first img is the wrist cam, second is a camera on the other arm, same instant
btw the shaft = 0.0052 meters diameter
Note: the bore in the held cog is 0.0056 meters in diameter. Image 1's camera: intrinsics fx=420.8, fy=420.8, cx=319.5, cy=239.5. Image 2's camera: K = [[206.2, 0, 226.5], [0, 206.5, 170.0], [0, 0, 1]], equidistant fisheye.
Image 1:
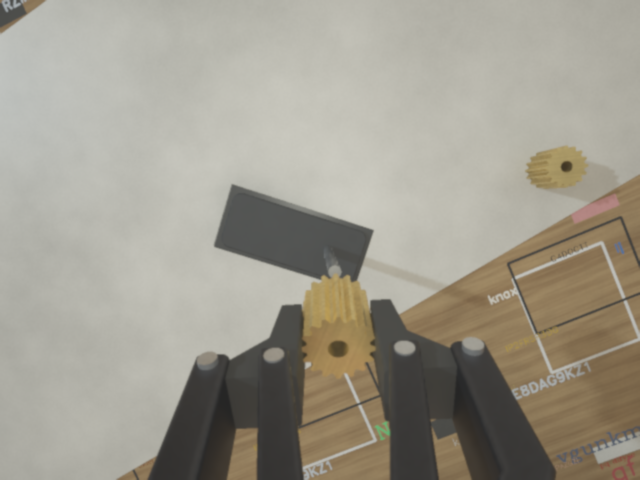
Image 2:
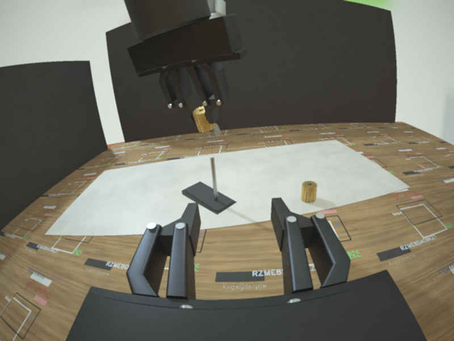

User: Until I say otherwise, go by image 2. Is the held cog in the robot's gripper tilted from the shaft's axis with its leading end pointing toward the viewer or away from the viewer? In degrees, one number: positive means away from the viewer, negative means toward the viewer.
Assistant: +14
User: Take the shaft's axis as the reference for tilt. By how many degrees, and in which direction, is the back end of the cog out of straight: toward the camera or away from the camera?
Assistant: 14°, toward the camera
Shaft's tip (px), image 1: (334, 272)
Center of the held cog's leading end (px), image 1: (335, 301)
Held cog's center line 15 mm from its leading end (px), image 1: (337, 331)
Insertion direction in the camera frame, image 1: [-0.03, -0.12, 0.99]
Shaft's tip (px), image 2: (212, 158)
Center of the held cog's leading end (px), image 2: (207, 127)
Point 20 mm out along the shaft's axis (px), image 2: (210, 142)
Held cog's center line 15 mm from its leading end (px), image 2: (203, 116)
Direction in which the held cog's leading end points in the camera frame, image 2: [0.22, 0.71, 0.67]
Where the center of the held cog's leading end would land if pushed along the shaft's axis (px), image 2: (209, 158)
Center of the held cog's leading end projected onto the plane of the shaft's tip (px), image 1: (329, 276)
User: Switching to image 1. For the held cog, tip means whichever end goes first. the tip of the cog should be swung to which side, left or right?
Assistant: left
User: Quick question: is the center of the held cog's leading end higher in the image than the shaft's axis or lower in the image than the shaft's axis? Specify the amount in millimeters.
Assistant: 1.7 mm lower
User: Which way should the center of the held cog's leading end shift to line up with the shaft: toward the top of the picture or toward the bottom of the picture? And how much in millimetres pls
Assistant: 1.7 mm up
